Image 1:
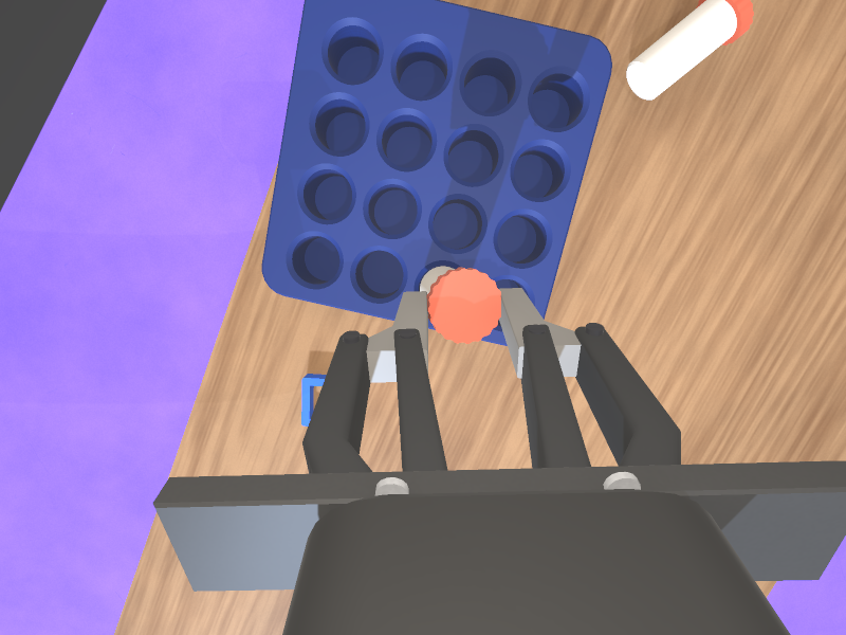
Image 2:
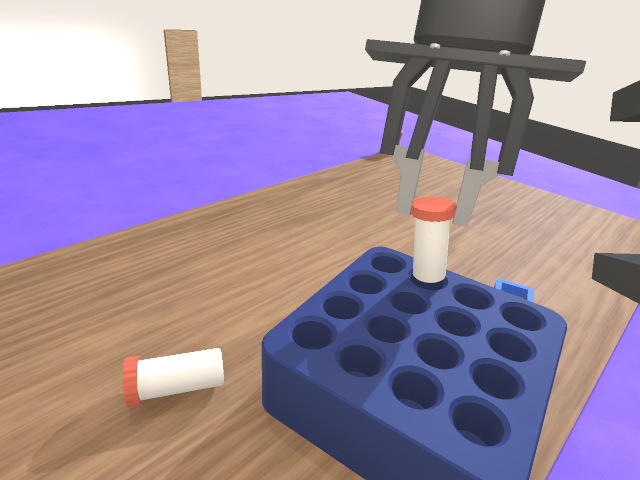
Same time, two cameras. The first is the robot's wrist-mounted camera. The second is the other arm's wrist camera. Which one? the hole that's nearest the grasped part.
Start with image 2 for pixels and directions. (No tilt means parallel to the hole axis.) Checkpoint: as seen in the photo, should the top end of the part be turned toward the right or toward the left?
right
